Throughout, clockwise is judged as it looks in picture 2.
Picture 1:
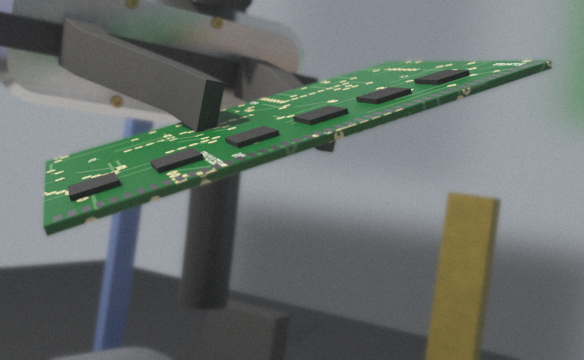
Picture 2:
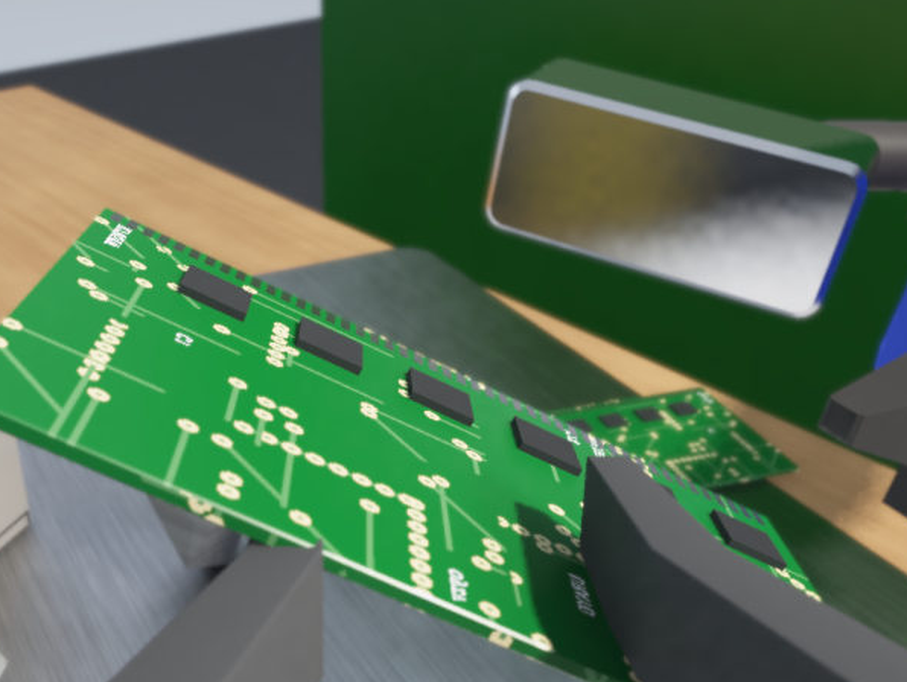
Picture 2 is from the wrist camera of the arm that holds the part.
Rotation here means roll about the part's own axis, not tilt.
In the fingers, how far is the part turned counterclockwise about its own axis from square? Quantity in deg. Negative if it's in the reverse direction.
-25
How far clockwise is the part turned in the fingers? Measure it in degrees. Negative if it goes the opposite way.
25
